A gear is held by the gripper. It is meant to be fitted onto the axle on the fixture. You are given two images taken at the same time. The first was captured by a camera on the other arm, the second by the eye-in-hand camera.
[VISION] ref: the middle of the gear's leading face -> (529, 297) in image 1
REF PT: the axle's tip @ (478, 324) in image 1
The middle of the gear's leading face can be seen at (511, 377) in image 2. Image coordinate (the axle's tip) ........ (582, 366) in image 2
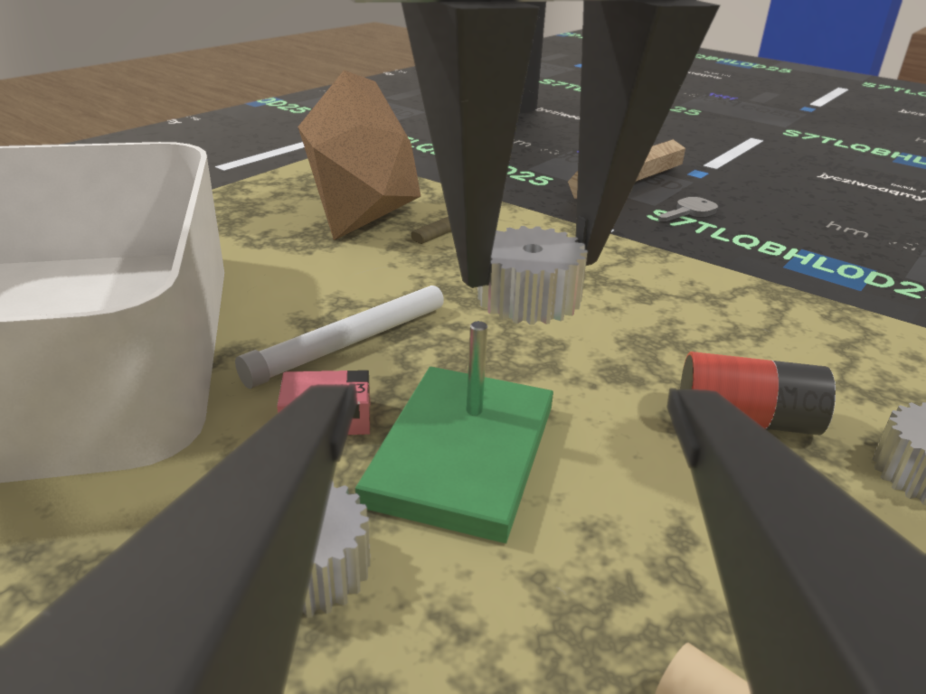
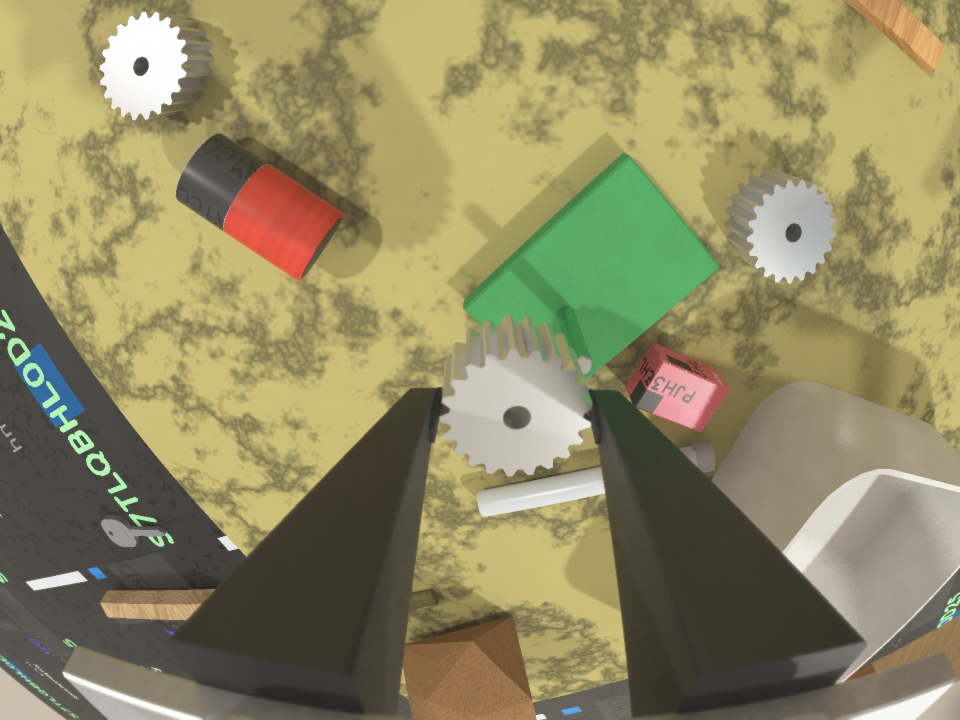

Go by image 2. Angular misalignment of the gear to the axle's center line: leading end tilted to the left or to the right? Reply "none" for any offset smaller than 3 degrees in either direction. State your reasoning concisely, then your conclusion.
Leading end at (511, 377)
10 mm back along its center line: (514, 397)
If it were straight, that would be at (513, 398)
The difference has a component of 1.3 px to the right
At about 4.07 px/mm, that's 1.3 / 4.07 = 0.3 mm
Its tail end leans asin(0.3 / 10) = 2° that way, so its leading end points to the left
=> none

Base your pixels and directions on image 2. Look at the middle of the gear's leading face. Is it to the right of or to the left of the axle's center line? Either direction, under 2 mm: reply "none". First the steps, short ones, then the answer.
Leading end at (511, 377), axle at (582, 366)
Gap along the axis ≈ 5.9 mm
Pushed straight on, it lands at (510, 366)
Its miss has a component of 70.5 px to the left
Scale that way ≈ 3.68 px/mm
Offset = 70.5 / 3.68 = 19.2 mm
=> left
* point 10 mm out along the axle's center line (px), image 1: (480, 298)
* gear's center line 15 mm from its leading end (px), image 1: (532, 258)
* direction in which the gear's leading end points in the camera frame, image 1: [-0.01, 0.83, 0.55]
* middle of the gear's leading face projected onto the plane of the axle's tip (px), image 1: (528, 312)
